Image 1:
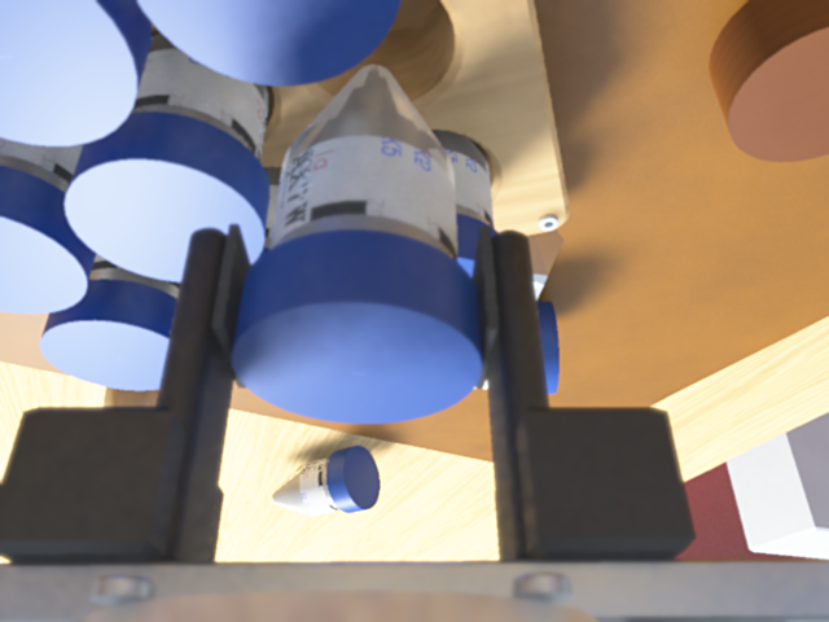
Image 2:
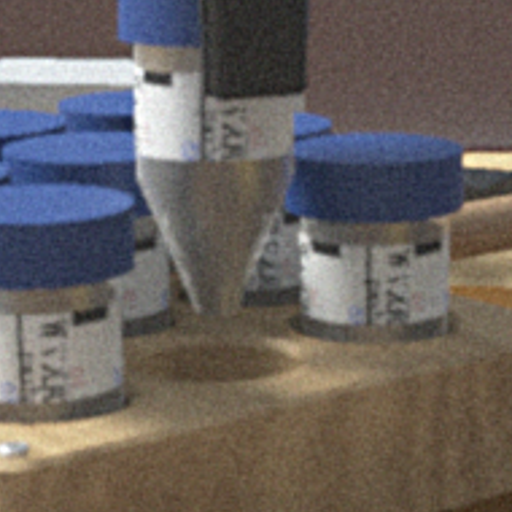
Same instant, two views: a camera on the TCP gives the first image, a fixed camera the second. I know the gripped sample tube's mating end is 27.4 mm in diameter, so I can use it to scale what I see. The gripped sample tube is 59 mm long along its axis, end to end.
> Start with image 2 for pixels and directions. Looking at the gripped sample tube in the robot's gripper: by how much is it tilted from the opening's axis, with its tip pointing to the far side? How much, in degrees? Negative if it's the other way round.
-1
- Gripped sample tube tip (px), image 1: (374, 81)
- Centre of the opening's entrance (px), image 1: (375, 50)
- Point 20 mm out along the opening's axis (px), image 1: (373, 126)
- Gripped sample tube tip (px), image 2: (216, 311)
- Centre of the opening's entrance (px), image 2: (217, 357)
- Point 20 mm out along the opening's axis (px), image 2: (215, 247)
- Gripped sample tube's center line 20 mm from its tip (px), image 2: (215, 200)
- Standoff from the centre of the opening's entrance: 8.4 mm
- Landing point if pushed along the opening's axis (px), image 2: (217, 357)
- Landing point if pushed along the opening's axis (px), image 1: (375, 50)
